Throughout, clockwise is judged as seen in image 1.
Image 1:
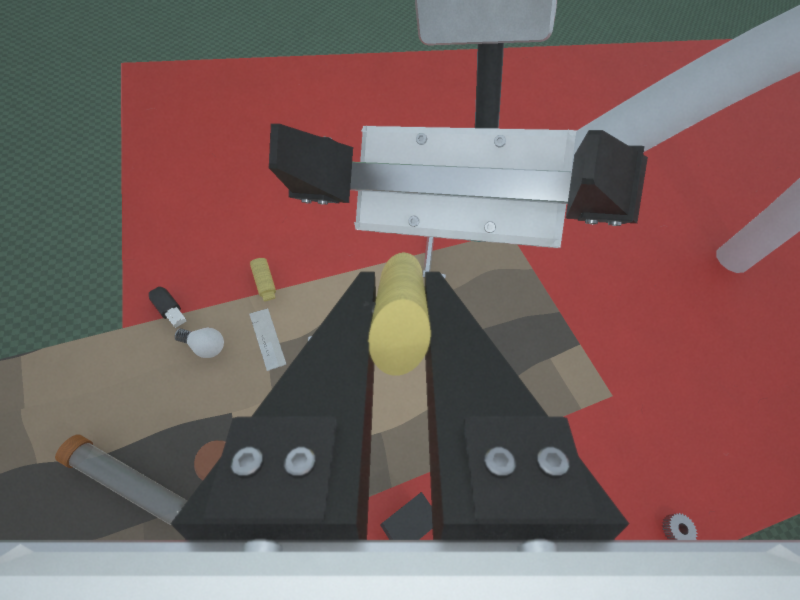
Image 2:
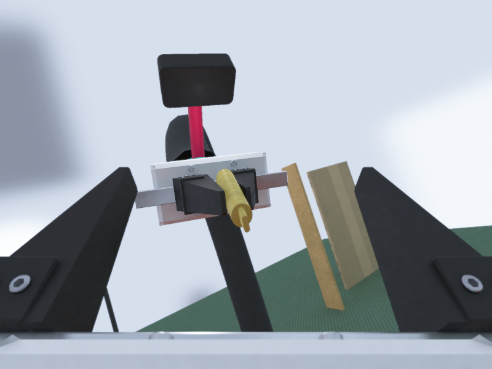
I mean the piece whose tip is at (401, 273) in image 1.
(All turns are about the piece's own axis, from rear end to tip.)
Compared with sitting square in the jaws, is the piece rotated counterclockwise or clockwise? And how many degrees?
Clockwise, 11°
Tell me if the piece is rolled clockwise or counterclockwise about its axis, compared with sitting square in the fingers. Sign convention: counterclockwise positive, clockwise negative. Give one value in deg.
-11
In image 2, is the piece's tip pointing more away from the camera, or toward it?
Toward
